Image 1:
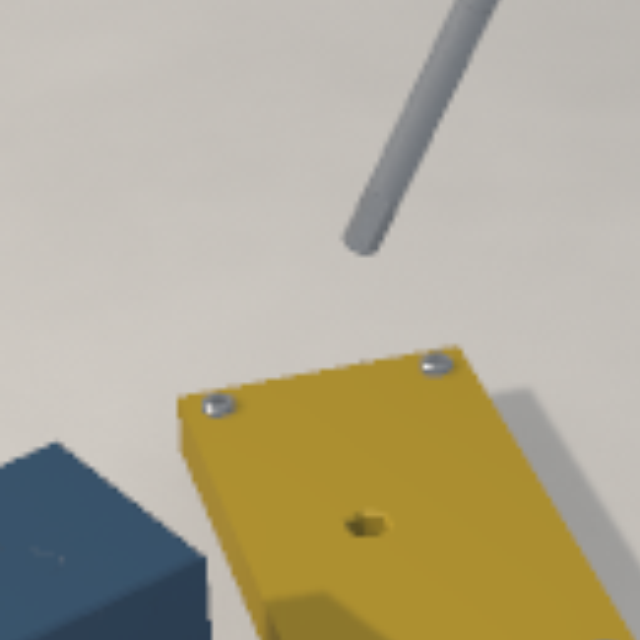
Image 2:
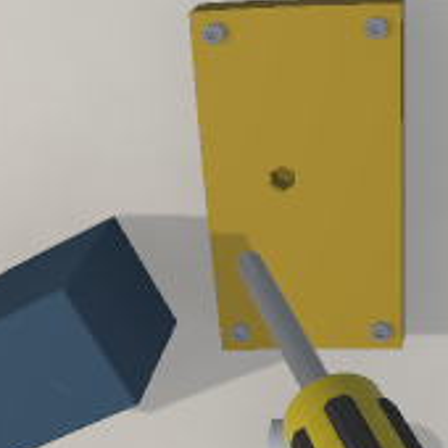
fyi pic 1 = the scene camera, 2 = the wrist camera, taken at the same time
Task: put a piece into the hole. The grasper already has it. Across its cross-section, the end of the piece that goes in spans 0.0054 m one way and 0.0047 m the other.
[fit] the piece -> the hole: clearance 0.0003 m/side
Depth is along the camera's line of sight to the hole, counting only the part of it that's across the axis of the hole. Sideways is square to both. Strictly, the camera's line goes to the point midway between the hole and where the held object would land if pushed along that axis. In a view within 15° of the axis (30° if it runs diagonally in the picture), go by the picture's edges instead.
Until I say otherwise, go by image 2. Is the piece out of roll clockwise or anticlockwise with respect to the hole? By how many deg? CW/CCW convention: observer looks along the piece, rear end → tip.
Can't tell exactly from this view: probably between 15.0° clockwise and 15.0° anticlockwise. A closer look or another angle would help.
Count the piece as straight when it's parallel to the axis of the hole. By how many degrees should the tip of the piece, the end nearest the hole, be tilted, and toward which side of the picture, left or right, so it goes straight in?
24.0° to the right
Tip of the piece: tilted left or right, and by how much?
Left by 24.0°
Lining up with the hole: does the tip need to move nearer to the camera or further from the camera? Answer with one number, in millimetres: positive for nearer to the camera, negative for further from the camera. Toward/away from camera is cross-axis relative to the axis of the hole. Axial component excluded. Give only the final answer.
0.1
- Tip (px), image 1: (358, 247)
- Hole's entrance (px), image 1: (368, 523)
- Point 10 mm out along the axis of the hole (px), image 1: (366, 468)
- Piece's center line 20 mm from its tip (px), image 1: (414, 130)
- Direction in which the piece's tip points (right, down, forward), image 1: [-0.41, 0.81, 0.41]
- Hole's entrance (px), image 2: (283, 179)
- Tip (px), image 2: (247, 261)
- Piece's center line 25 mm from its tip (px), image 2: (281, 321)
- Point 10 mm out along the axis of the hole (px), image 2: (277, 194)
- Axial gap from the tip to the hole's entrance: 48.0 mm
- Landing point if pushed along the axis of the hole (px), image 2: (283, 180)
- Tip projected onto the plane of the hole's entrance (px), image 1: (368, 523)
